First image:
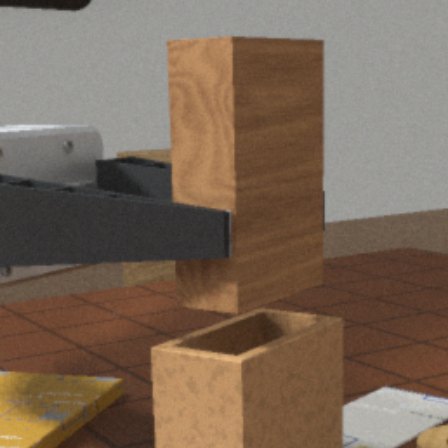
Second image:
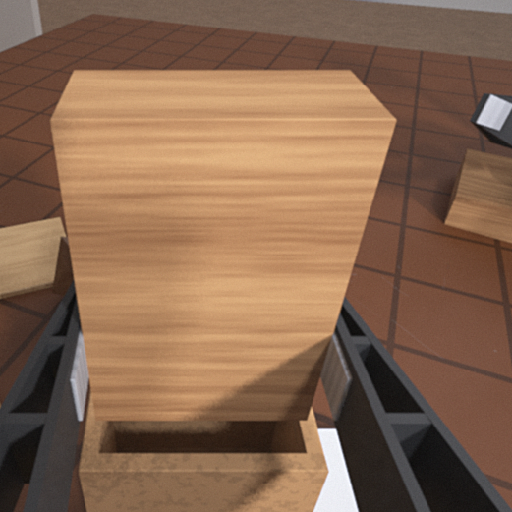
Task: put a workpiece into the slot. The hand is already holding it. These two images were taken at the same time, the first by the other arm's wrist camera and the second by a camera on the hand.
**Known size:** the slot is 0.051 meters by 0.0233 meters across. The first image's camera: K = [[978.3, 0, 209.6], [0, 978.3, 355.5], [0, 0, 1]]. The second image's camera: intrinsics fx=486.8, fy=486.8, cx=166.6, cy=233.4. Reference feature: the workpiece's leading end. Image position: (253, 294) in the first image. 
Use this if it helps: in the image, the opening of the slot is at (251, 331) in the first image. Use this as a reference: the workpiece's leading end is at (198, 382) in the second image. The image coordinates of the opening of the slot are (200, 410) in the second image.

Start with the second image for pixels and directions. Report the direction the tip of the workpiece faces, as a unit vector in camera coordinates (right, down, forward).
[0.00, 0.80, 0.59]
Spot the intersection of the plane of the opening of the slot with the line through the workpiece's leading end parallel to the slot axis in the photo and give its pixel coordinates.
(197, 409)
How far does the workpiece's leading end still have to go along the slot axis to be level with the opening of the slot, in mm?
11.7 mm
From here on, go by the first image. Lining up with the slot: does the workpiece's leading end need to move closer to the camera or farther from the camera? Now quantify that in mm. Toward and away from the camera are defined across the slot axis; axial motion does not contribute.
closer, 0.4 mm
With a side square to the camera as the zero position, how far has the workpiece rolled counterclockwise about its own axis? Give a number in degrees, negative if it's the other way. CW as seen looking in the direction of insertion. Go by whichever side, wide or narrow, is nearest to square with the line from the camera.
-33
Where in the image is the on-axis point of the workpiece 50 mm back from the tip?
(250, 126)
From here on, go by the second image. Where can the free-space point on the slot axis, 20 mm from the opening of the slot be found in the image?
(203, 362)
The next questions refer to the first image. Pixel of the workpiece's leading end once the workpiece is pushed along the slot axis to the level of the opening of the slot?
(253, 331)
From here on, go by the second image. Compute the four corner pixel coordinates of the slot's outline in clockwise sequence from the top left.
(107, 374), (288, 374), (307, 453), (98, 453)
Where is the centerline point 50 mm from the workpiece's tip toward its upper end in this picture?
(209, 217)
